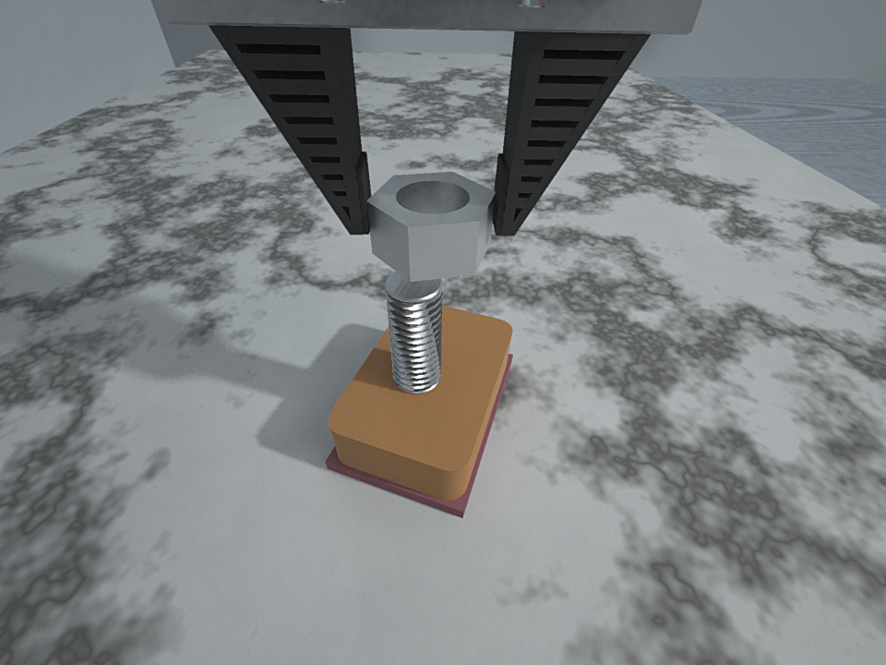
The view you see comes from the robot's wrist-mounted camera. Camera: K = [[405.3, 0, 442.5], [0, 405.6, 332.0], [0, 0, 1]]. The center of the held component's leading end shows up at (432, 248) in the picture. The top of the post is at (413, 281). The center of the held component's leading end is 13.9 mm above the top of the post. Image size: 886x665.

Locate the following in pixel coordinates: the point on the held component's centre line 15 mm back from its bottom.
(432, 203)
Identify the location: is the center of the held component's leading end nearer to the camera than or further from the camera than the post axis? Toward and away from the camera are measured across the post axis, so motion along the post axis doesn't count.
nearer
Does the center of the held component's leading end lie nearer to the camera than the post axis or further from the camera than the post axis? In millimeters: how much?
nearer, 2 mm
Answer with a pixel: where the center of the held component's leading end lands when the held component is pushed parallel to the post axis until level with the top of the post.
(432, 285)
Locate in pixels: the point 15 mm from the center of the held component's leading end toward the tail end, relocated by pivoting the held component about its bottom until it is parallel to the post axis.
(432, 202)
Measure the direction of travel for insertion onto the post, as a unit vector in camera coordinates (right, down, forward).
[-0.02, 0.73, 0.69]
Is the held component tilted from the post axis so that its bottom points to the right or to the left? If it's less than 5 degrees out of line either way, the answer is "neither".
neither
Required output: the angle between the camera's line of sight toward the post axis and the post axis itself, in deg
54 degrees
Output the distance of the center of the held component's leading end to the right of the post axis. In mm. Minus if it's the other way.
6
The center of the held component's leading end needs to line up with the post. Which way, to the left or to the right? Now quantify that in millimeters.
left, 6 mm
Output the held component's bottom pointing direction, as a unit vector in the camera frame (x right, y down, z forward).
[-0.02, 0.73, 0.69]
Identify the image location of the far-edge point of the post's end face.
(413, 266)
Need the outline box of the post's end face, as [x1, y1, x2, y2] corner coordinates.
[386, 266, 440, 298]
